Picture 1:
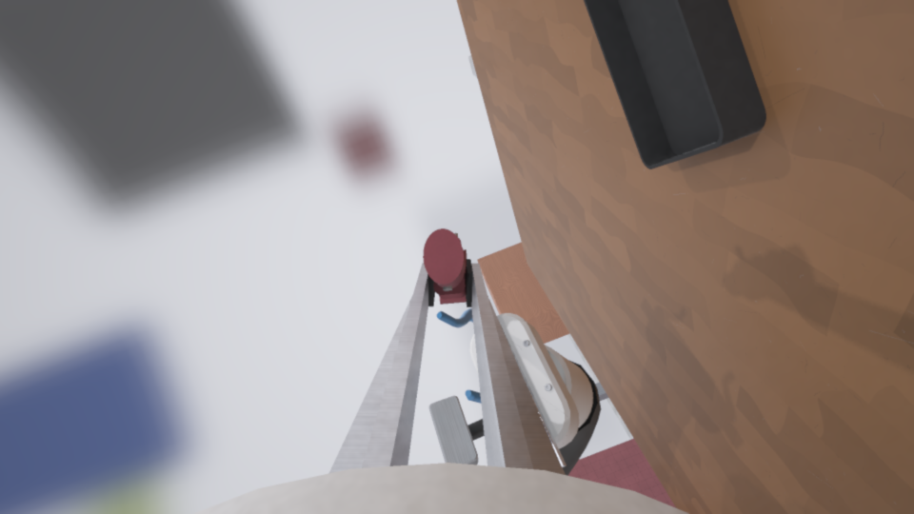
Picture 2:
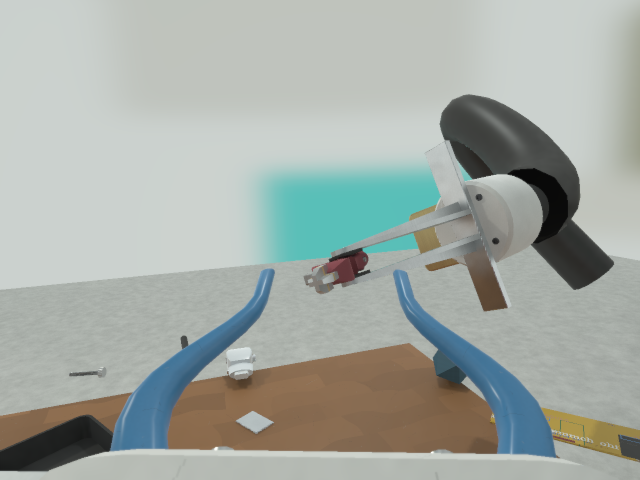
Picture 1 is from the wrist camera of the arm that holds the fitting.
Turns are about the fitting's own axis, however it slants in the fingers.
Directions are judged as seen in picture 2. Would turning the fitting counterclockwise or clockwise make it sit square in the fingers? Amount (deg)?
counterclockwise, 5.1°
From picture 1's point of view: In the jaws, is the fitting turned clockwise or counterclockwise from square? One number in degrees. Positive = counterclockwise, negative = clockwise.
5.1
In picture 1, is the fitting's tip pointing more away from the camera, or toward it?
away
